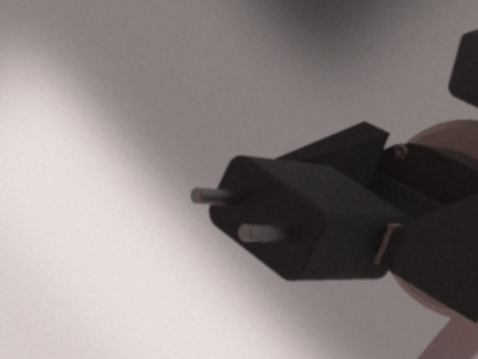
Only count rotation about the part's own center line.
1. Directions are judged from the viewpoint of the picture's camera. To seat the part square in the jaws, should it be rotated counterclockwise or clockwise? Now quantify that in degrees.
counterclockwise, 4.2°
